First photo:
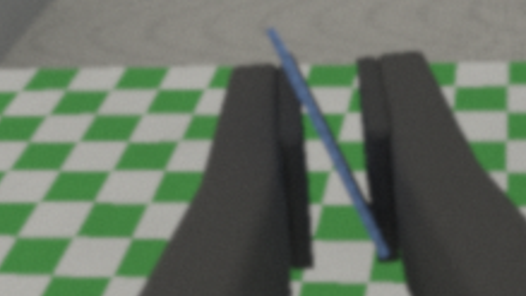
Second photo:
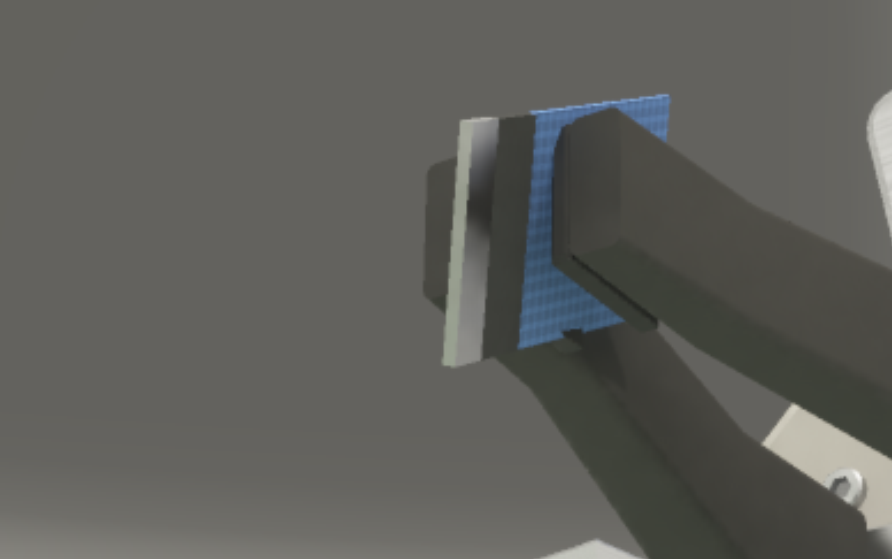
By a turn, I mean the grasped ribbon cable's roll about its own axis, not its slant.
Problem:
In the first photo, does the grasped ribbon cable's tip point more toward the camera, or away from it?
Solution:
Away

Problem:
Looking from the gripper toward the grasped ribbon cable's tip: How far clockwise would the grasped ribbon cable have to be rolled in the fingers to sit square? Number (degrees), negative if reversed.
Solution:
23

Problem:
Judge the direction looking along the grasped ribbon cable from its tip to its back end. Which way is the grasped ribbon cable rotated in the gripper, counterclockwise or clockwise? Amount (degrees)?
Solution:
23 deg clockwise

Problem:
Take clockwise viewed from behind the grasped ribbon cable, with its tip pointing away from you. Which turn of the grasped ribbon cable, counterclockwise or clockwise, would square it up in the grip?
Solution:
Clockwise

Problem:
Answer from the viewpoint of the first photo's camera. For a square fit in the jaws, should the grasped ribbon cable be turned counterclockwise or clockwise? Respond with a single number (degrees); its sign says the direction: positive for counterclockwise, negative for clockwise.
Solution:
-23
